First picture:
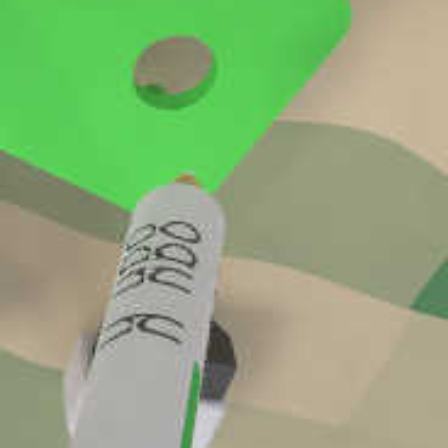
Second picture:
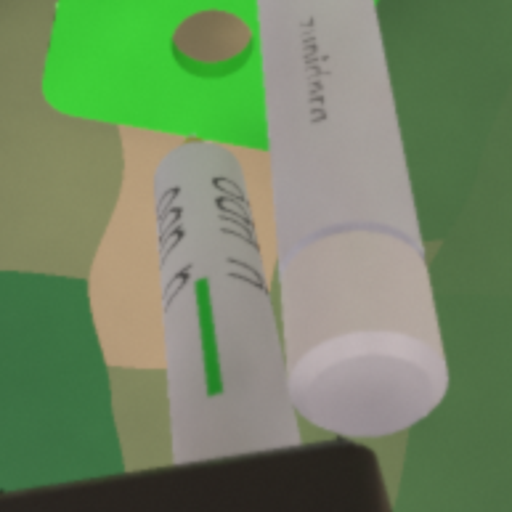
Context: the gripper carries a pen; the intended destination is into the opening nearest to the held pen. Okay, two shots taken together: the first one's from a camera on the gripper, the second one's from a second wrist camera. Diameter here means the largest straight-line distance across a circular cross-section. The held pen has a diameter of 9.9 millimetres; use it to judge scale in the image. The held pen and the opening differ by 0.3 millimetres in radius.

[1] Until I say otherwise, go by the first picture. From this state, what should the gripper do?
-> Swing the pen's tail end 11° right and 11° to the far side, pivoting on its leading end. Shift the pen 1 mm right and 2 mm to the near side. Then push it straight in.
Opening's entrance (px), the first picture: (174, 73)
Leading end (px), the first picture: (188, 173)
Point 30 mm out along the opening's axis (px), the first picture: (207, 212)
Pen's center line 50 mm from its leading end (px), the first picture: (133, 435)
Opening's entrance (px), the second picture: (212, 44)
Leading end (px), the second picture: (192, 137)
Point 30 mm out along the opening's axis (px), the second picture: (217, 198)
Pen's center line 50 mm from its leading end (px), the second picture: (226, 376)
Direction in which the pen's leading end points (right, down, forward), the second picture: [0.00, -0.46, 0.89]
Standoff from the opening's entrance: 18 mm
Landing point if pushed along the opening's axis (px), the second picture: (191, 48)
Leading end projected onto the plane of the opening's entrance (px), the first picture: (170, 92)
